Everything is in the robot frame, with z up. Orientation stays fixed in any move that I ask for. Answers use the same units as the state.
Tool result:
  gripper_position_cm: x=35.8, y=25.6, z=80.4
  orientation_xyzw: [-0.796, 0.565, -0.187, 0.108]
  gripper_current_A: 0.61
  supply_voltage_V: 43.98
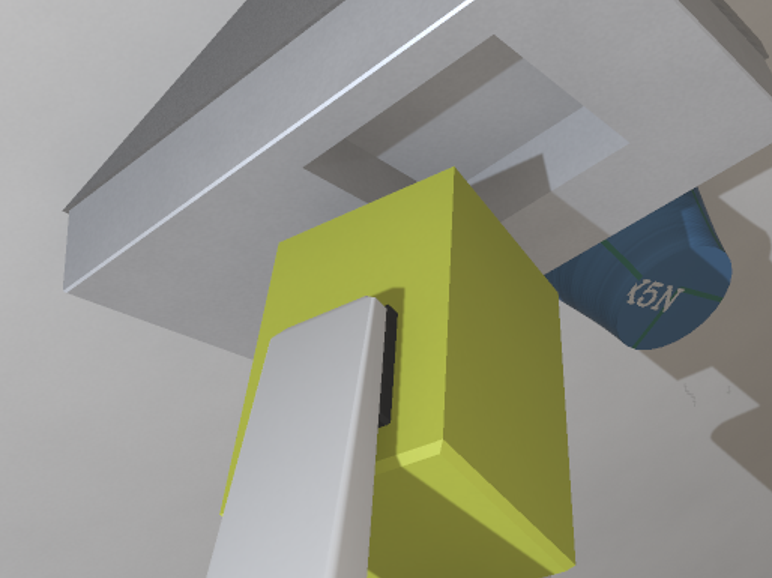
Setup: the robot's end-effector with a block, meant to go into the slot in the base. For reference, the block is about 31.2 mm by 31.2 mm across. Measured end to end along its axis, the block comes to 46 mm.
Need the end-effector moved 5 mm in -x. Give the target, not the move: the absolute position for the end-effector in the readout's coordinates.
x=35.3, y=25.6, z=80.4
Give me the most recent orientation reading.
[-0.796, 0.565, -0.187, 0.108]
